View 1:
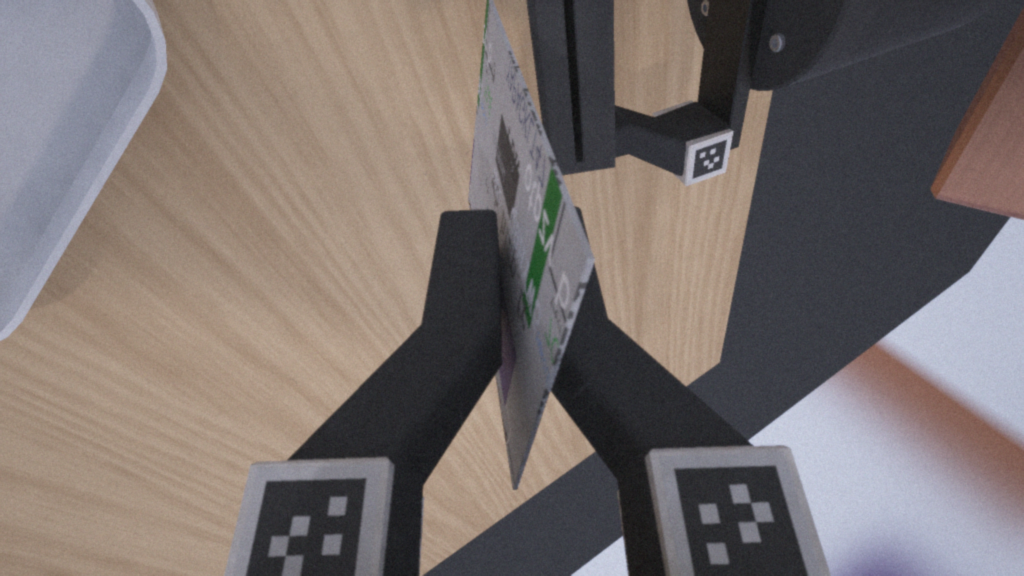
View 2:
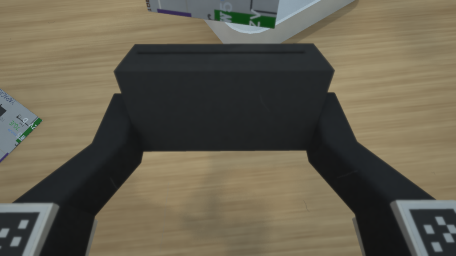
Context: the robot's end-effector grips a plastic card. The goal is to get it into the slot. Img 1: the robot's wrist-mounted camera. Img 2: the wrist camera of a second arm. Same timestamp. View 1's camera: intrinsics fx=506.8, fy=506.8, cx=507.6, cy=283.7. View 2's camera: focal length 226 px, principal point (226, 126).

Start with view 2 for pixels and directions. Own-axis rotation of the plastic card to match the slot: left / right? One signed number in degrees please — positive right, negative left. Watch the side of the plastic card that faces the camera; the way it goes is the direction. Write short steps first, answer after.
Across its tip, its midline runs from (151, 11) to (270, 28)
Matched to the slot, that would run from (144, 19) to (271, 19)
So it's rolled about 17° left
=> 17

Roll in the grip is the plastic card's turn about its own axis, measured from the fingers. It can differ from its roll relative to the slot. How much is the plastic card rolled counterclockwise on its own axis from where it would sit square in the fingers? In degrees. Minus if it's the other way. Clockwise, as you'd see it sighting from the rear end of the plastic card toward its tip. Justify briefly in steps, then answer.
Across its tip, its midline runs from (151, 11) to (270, 28)
Square in the fingers, that would run from (147, 15) to (271, 23)
So it's rolled about 9° clockwise
=> -9

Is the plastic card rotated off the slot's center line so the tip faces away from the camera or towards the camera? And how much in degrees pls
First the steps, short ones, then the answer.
If it were straight, the plastic card would be seen about 75° from end-on
It's seen about 68° from end-on
Its rear end leans 75 - 68 = 7° towards the camera, so its tip points away from the camera
=> Away, 7°

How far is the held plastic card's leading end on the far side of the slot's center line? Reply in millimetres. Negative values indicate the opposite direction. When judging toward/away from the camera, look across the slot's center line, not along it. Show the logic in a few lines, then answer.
View 2: tip at (208, 19), slot at (221, 52)
View 1: tip at (477, 111), slot at (573, 68)
Let g be the gap along the axis, d the offset away from view 2's camera, and s the offset to the right in view 2
s ≈ -4.3 mm
In view 2 it looks 12.7 mm out along the axis: 0.92 g + 0.38 d + 0.01 s = 12.7
In view 1 it looks -25.6 mm across the axis (right is positive): -0.99 d + 0.13 s = -25.6
Solving: g = 3.4 mm, d = 25.3 mm
=> 25.3

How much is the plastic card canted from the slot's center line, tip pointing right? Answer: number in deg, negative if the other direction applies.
0

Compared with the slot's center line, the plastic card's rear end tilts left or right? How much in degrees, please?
0°
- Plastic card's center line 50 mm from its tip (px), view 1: (505, 237)
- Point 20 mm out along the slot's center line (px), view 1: (583, 108)
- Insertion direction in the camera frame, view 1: [-0.03, -0.73, 0.68]
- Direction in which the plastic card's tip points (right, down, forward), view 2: [-0.01, 0.67, 0.74]
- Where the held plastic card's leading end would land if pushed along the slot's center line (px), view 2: (208, 27)
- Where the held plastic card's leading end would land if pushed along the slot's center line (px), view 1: (477, 105)

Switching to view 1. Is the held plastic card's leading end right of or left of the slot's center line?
Left

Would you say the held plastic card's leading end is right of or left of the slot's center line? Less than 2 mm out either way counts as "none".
Left
